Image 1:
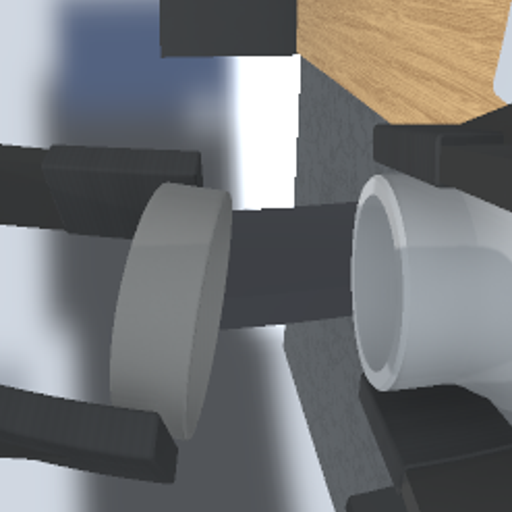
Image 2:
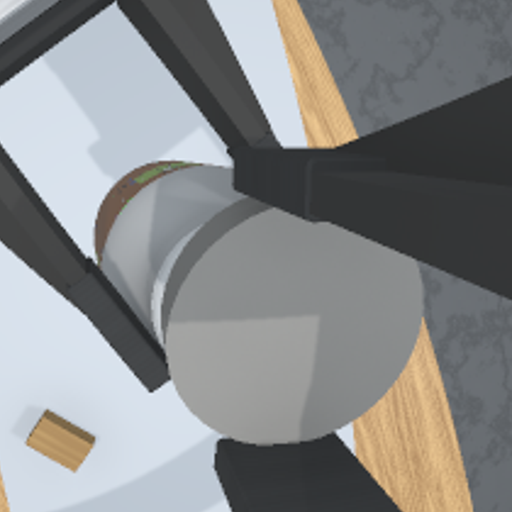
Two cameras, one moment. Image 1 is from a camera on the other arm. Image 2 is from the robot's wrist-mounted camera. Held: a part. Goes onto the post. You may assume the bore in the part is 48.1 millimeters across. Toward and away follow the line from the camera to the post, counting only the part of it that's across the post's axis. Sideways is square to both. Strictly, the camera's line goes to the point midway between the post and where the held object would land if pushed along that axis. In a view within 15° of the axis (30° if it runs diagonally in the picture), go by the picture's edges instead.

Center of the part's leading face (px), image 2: [284, 308]
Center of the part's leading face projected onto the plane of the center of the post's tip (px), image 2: [240, 274]
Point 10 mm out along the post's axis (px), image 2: [251, 312]

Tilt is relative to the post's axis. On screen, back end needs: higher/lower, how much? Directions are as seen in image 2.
Higher, 7°

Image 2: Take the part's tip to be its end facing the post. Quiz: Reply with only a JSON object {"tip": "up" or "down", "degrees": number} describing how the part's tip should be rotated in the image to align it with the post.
{"tip": "down", "degrees": 7}
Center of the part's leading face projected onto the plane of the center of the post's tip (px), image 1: [377, 313]

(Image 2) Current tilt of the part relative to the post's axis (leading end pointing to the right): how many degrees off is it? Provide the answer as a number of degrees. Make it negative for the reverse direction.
3

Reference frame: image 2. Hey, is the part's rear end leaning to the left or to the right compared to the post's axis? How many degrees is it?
3 degrees left
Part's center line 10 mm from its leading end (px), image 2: [299, 328]

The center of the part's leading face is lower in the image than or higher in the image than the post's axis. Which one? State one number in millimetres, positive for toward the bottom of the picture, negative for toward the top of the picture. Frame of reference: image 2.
-7.4

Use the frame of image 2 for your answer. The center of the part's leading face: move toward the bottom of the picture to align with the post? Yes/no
Yes
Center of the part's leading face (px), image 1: [211, 316]
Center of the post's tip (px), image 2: [240, 302]
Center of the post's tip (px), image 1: [372, 283]

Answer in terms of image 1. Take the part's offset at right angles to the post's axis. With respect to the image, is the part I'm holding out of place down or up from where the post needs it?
down

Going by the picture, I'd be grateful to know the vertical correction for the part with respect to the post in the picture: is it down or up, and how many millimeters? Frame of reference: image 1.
Up, 6.3 mm

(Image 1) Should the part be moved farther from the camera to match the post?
Yes
